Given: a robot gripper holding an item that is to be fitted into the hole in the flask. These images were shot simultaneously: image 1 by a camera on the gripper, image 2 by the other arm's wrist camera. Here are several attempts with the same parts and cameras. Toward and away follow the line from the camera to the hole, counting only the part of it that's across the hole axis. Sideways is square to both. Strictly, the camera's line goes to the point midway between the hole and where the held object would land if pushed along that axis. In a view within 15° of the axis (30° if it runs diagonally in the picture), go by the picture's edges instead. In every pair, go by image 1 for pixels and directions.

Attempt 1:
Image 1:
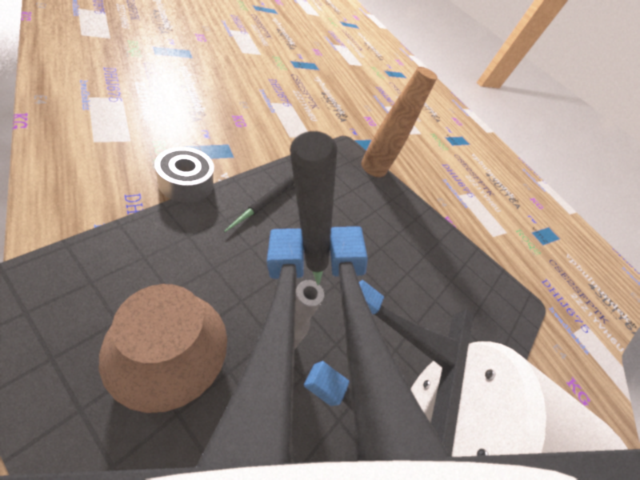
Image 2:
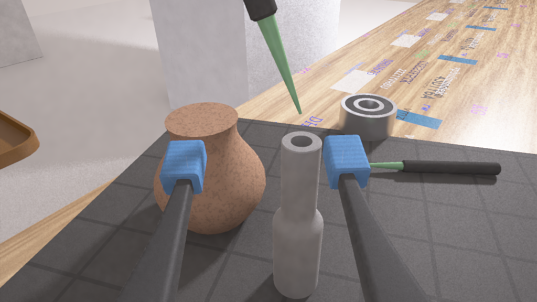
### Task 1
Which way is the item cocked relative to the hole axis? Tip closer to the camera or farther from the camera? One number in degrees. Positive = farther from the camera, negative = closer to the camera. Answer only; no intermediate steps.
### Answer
20
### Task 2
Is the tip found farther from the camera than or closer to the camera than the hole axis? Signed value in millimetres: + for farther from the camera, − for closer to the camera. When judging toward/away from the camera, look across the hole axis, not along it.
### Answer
-1

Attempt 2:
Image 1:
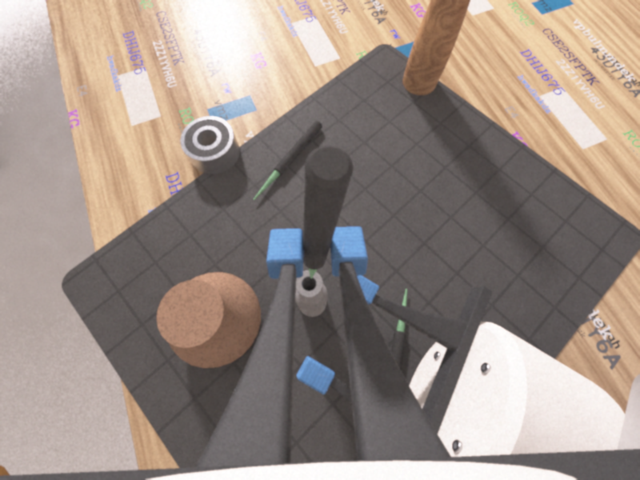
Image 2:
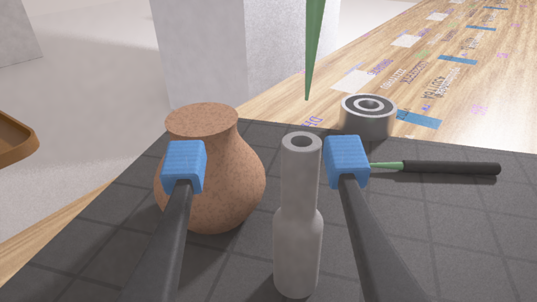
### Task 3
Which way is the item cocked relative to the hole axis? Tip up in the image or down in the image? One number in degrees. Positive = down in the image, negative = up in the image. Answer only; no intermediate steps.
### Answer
0
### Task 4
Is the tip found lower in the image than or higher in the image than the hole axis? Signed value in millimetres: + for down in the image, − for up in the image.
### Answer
0

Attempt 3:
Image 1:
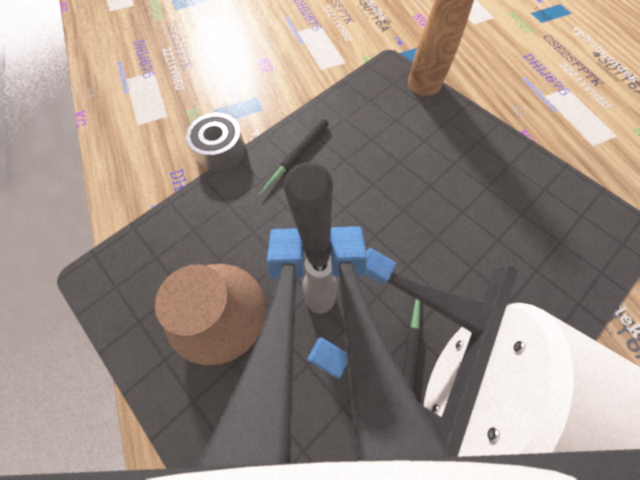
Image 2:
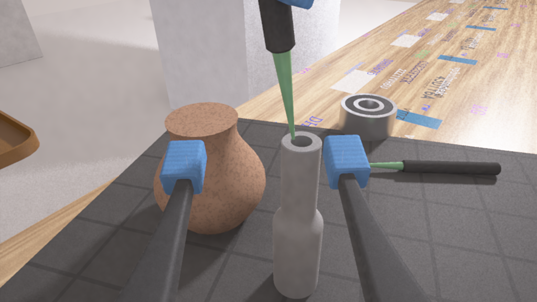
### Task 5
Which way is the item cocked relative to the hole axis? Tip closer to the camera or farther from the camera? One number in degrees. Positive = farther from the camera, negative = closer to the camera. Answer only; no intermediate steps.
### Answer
9
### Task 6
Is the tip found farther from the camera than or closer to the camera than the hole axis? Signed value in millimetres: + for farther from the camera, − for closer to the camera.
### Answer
-4

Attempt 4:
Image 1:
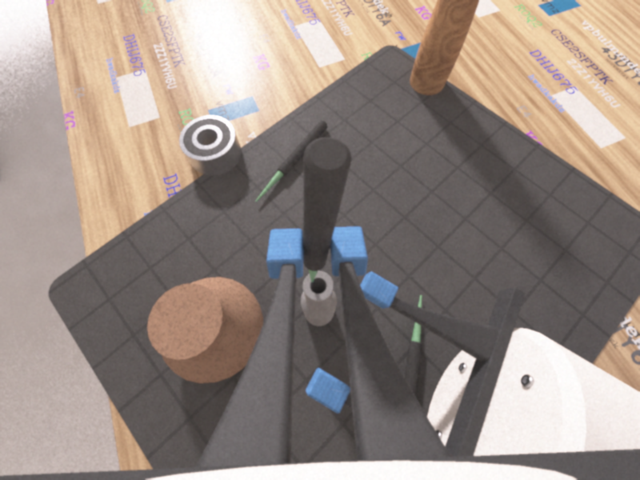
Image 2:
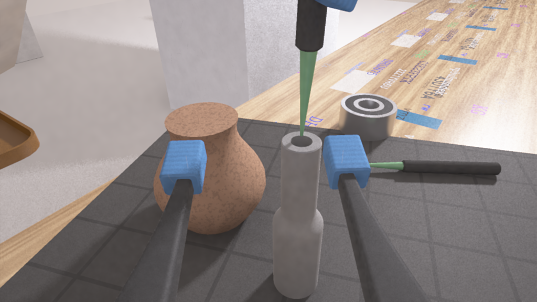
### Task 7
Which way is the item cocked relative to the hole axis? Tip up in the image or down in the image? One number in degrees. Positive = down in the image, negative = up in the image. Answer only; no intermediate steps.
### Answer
0
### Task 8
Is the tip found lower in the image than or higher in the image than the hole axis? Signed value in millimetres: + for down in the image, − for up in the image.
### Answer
-2

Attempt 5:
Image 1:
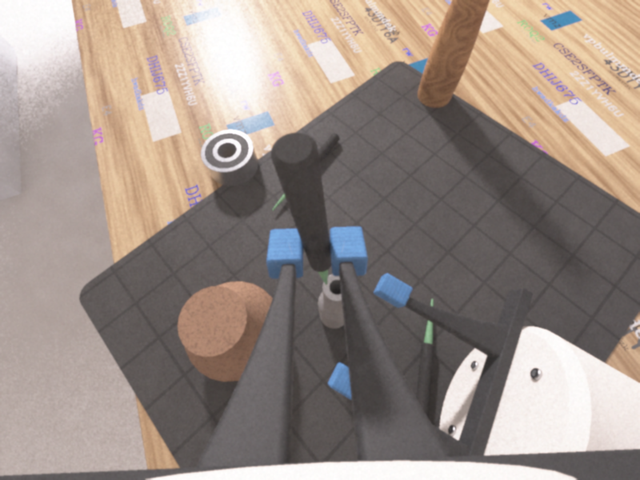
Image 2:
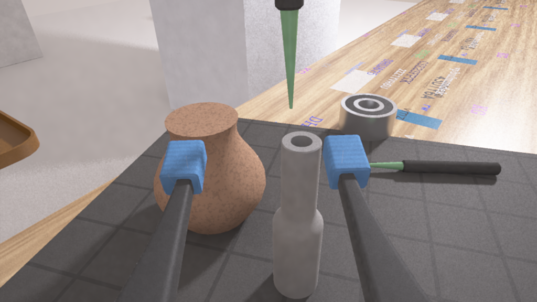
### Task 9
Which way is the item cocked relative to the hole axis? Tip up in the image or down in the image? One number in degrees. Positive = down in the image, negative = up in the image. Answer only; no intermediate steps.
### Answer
0
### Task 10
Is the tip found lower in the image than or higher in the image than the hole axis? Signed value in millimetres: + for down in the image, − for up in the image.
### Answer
1

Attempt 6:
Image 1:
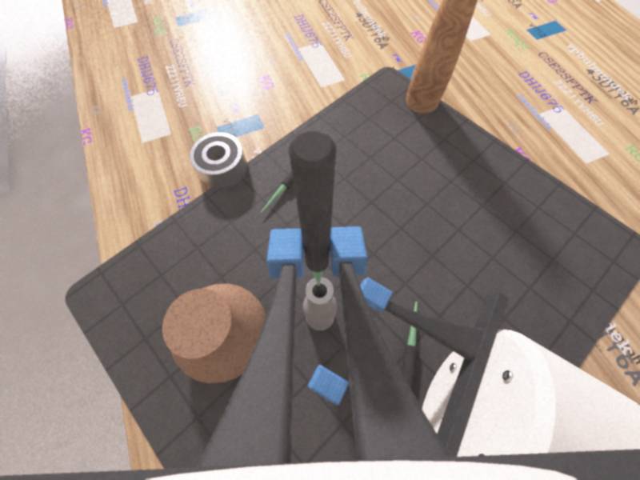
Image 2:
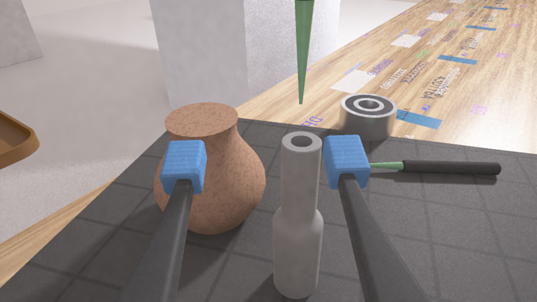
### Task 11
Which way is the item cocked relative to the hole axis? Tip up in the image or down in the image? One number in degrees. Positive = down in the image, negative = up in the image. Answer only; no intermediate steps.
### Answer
0
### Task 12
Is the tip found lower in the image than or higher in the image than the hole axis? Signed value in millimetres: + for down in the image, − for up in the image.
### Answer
1
